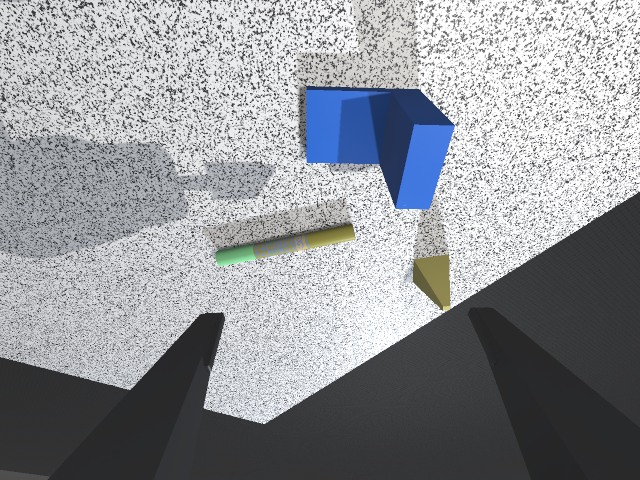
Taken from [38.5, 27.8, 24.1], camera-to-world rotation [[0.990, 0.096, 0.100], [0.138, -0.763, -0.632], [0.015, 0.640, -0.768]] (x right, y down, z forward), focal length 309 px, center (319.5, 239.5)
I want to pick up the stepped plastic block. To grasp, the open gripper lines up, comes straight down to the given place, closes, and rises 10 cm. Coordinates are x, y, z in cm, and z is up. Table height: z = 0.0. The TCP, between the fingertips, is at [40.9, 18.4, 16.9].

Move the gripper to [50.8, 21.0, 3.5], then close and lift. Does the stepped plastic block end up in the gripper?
No.

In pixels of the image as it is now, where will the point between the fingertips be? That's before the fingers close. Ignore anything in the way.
[477, 141]

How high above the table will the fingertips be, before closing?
3.5 cm
